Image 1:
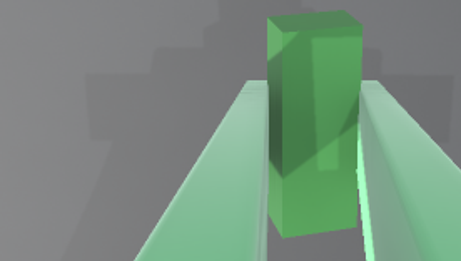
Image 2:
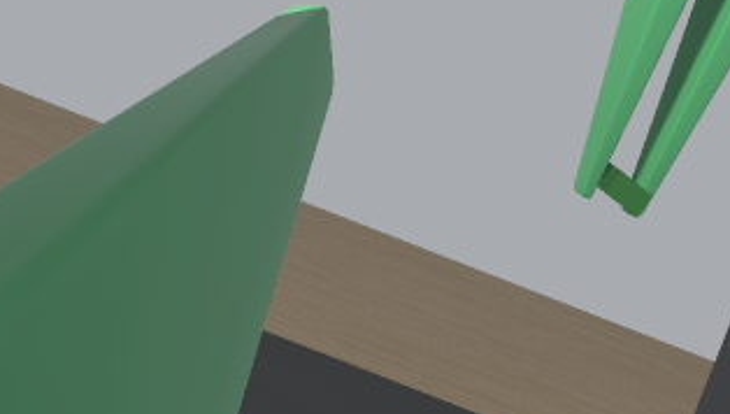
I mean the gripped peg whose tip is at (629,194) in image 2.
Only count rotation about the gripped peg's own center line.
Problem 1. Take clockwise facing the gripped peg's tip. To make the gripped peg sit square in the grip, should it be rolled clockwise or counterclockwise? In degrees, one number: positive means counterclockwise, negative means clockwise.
17
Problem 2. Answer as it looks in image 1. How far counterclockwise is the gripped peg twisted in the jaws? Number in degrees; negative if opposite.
17
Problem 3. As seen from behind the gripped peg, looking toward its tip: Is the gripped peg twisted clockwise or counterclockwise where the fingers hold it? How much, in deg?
counterclockwise, 17°
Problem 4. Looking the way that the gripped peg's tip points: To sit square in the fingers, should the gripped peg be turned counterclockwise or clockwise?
clockwise
